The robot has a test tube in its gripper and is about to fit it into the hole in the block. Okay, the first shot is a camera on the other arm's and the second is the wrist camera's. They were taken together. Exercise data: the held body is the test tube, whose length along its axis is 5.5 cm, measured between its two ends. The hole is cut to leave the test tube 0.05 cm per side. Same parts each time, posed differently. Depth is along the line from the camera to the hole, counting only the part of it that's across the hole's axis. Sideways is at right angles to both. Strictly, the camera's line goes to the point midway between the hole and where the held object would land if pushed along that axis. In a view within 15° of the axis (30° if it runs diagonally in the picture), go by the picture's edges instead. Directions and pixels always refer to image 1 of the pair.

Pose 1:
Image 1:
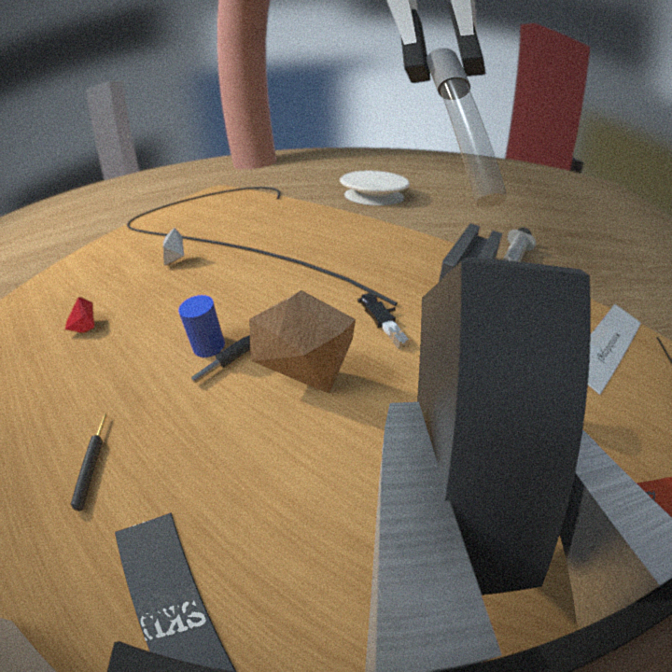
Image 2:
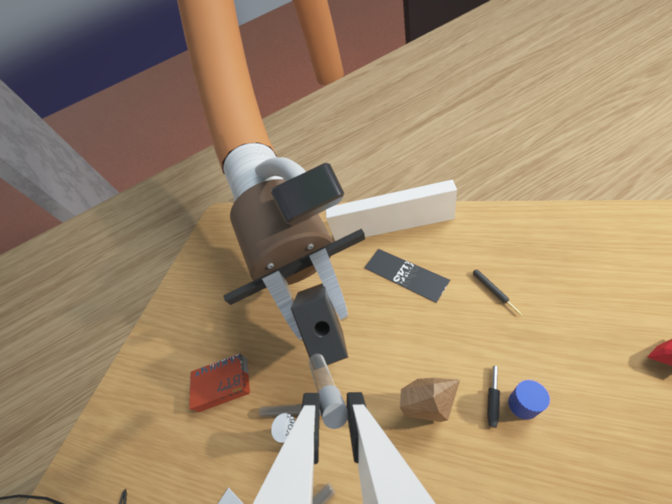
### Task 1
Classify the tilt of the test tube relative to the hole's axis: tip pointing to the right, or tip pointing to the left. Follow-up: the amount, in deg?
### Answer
Right, 9.2°

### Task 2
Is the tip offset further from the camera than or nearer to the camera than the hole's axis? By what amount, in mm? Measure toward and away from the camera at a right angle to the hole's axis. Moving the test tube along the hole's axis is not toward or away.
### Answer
Further, 11.4 mm

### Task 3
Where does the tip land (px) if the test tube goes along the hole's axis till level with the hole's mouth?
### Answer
x=495, y=289

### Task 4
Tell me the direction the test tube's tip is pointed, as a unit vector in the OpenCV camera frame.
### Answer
[0.09, 0.99, -0.10]

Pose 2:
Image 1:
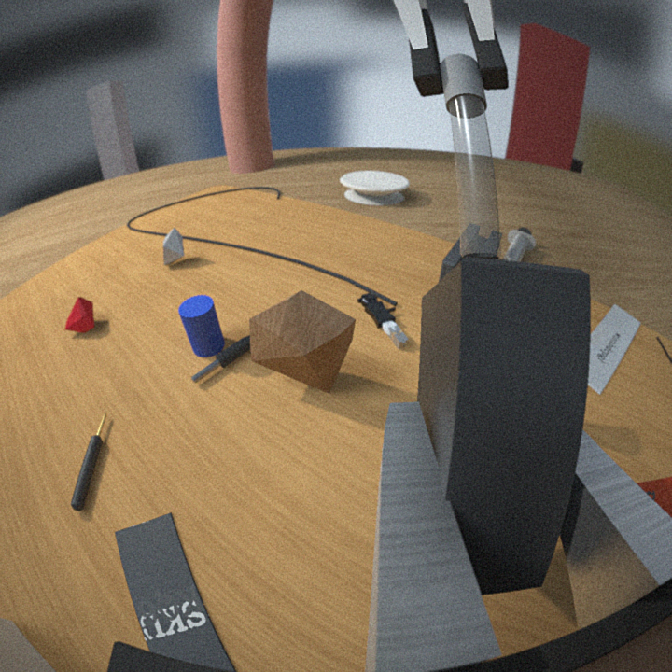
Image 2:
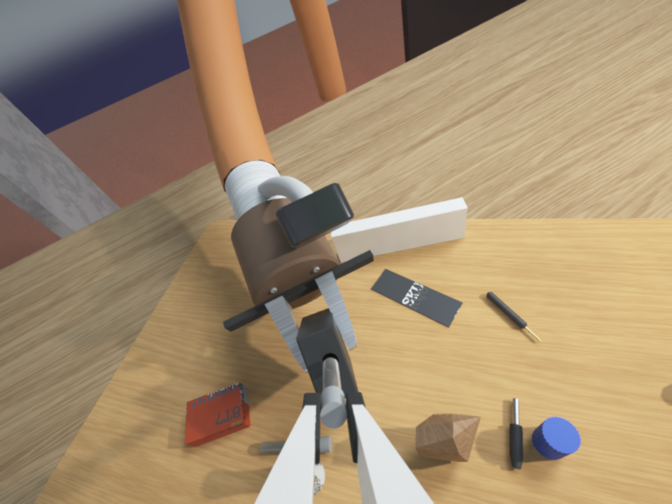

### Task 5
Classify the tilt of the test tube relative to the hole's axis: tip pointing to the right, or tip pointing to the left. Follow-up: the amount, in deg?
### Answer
0.0°

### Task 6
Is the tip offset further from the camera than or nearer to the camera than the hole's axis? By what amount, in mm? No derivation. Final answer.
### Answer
0.0 mm

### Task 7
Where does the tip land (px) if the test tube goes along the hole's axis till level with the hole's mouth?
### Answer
x=481, y=280

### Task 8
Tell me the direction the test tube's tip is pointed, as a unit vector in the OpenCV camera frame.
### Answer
[-0.04, 1.00, -0.01]

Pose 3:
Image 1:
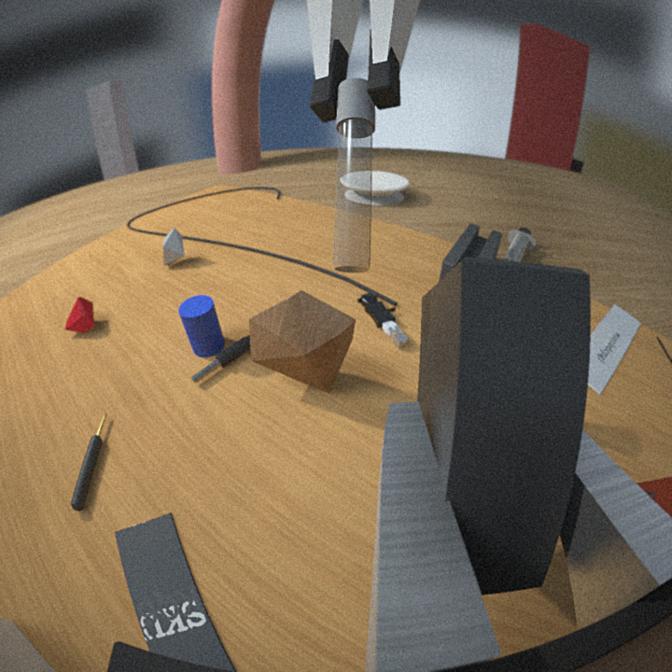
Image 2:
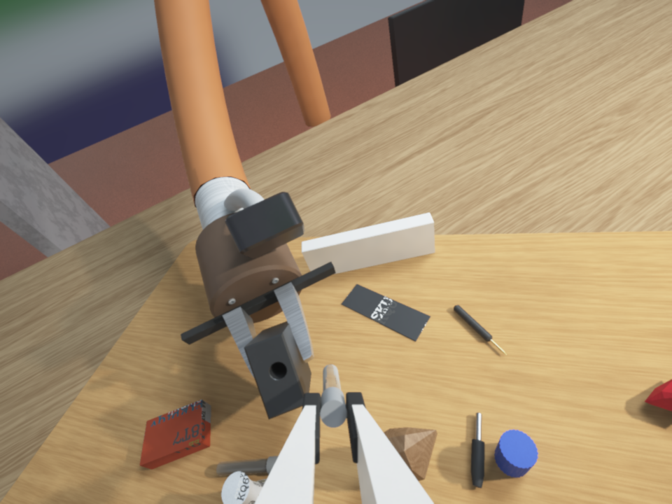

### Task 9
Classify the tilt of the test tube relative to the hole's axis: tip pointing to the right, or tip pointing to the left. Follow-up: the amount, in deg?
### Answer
0.0°

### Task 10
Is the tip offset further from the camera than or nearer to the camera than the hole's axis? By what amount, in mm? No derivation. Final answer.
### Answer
Further, 7.1 mm

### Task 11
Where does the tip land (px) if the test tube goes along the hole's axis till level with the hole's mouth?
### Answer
x=350, y=282

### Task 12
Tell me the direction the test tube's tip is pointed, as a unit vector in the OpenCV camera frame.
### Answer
[-0.04, 1.00, -0.01]

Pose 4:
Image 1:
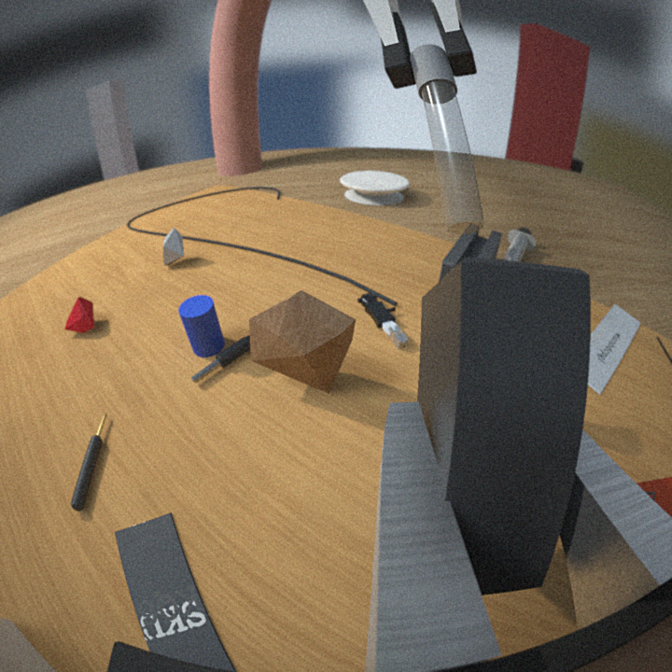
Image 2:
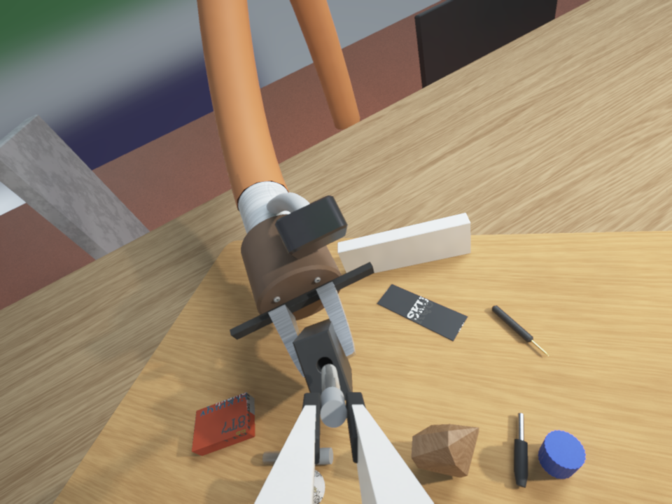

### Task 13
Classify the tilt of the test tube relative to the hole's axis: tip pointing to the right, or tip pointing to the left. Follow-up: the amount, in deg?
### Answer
Right, 5.2°

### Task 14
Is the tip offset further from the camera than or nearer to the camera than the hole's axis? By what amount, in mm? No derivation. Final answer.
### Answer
Further, 0.5 mm

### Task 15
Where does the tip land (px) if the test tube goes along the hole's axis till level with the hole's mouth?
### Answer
x=466, y=280

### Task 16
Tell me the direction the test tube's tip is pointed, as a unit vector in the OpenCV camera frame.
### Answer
[0.04, 1.00, -0.05]

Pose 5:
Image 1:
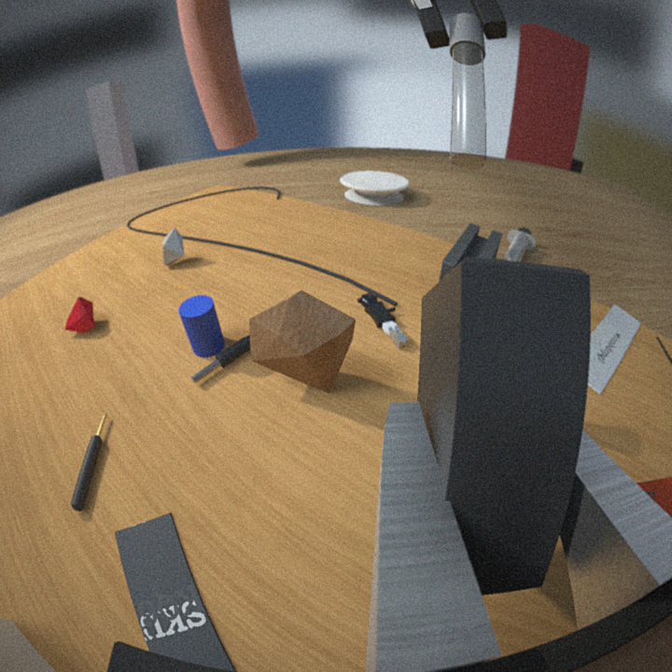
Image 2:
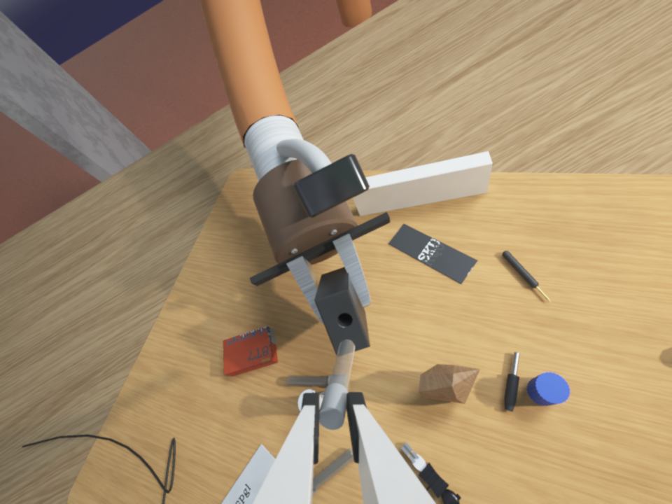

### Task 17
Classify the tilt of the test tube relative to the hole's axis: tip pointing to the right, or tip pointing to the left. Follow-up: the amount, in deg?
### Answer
Left, 6.9°

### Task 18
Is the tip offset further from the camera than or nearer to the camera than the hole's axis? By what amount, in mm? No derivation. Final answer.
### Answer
Further, 2.2 mm

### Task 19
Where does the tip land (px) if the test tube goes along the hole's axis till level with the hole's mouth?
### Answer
x=474, y=282

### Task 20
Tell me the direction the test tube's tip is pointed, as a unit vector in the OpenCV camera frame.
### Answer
[-0.16, 0.99, 0.01]

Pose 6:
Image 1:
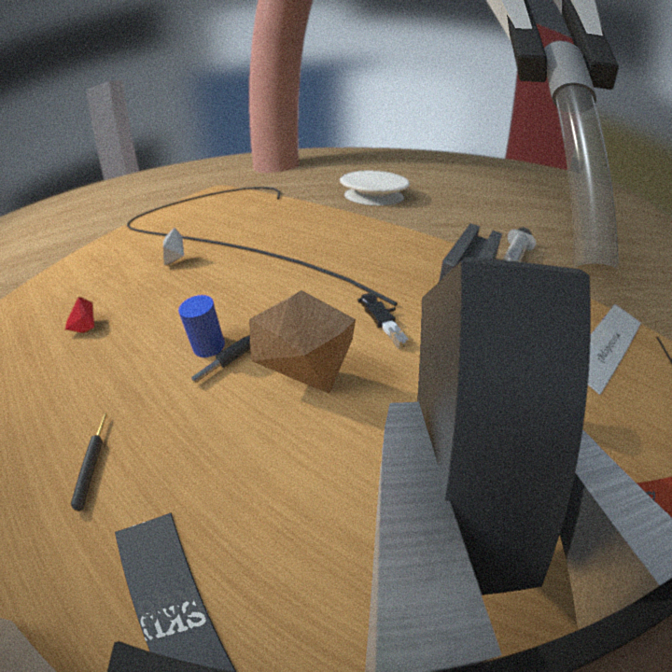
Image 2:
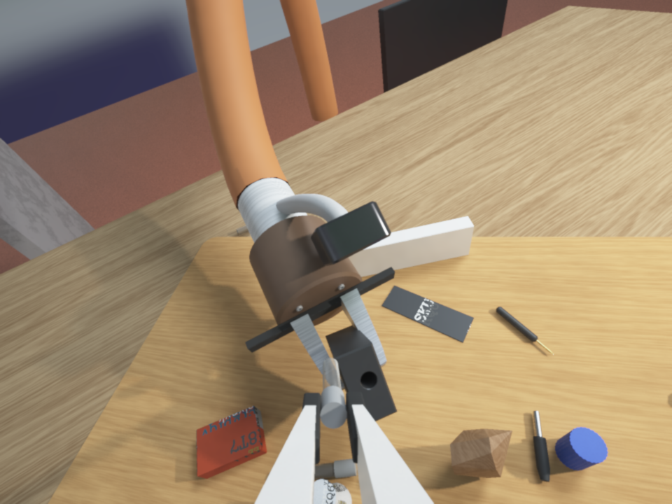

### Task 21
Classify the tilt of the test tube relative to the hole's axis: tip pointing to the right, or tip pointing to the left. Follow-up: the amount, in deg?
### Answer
Left, 4.3°

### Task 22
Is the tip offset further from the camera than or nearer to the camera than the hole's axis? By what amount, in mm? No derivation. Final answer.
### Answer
Nearer, 7.0 mm

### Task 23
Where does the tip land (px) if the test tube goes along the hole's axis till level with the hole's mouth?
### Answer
x=596, y=273

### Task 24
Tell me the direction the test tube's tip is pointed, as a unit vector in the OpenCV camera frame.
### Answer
[-0.14, 0.99, -0.02]
